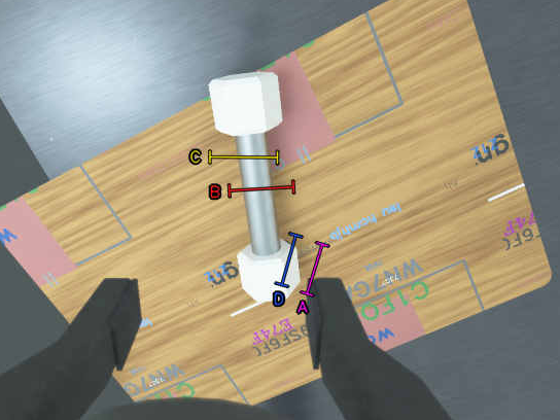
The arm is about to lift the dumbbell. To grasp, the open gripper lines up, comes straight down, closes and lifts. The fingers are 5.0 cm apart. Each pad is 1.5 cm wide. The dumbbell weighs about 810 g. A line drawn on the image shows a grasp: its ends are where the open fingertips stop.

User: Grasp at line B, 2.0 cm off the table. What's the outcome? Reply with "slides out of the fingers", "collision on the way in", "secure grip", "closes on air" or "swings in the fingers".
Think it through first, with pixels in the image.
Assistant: Open fingertips: (229, 190) and (293, 186)
Way in: clear.
The fingers overlap it by 1.4 cm from their tips.
Width at the pads: 2.4 cm
Once gripped, the pads press on it head-on.
Weight: about 810 g
Center of mass: (258, 191), 0.2 cm horizontally from the middle of where it's gripped
The pads can hold that.
Answer: secure grip
